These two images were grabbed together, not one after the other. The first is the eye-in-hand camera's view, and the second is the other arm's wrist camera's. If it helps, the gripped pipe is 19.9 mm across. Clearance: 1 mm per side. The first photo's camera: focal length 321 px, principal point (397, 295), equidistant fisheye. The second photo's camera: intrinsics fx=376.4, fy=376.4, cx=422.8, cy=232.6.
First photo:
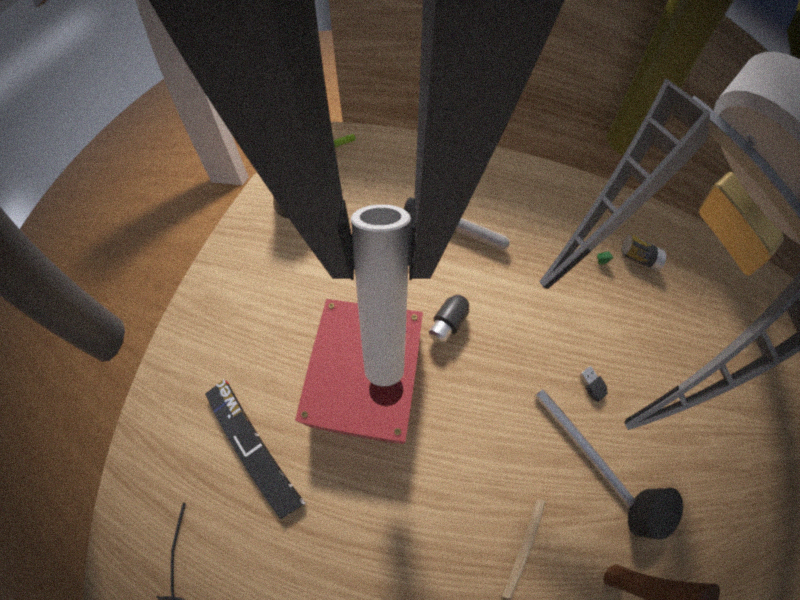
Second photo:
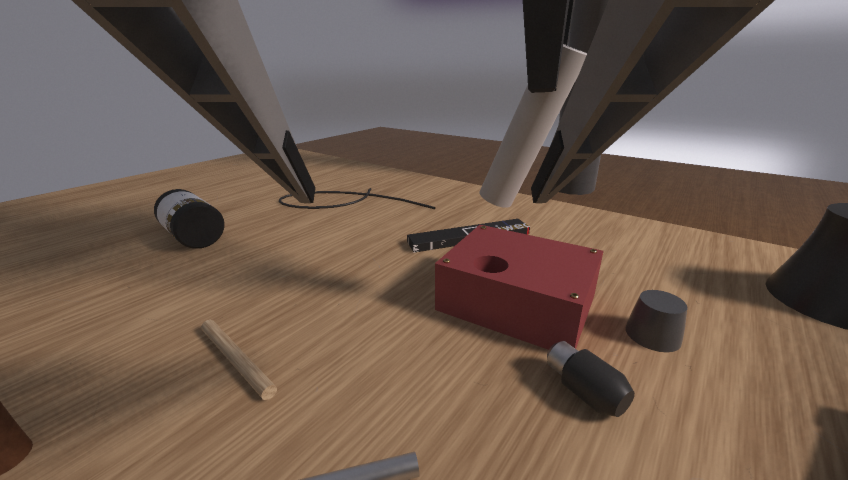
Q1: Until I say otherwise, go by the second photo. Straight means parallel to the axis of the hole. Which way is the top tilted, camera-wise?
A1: Toward the camera.
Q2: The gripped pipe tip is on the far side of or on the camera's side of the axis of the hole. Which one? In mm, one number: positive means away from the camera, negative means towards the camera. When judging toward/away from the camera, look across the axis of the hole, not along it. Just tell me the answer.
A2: -0.6
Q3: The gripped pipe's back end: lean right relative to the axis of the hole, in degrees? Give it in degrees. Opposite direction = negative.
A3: 20
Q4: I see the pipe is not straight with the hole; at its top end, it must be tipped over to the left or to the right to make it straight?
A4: It must be tipped to the left.
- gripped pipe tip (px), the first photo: (384, 369)
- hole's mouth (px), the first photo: (386, 389)
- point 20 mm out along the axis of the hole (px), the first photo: (384, 381)
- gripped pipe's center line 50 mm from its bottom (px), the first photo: (382, 292)
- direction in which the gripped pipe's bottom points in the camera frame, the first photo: [-0.01, 0.77, 0.64]
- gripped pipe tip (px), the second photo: (495, 197)
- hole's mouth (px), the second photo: (490, 263)
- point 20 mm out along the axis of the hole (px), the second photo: (492, 235)
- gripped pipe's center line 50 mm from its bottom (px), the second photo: (535, 115)
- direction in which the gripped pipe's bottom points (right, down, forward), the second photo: [-0.30, 0.79, 0.53]
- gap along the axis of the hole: 44.1 mm
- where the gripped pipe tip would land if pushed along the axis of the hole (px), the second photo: (491, 264)
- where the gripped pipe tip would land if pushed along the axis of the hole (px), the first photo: (386, 389)
